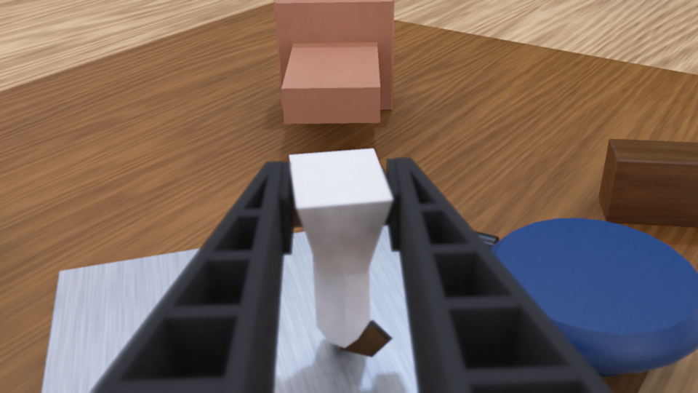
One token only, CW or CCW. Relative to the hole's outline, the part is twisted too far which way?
CW

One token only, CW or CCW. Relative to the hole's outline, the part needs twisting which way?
CCW

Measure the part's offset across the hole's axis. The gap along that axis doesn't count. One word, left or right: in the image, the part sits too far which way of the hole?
left

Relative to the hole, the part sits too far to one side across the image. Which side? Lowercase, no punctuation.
left

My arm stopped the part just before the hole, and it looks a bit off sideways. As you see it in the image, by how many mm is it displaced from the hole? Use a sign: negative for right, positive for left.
+4.9 mm

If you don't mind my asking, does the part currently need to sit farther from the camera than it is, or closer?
farther

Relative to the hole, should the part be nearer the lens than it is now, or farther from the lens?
Farther
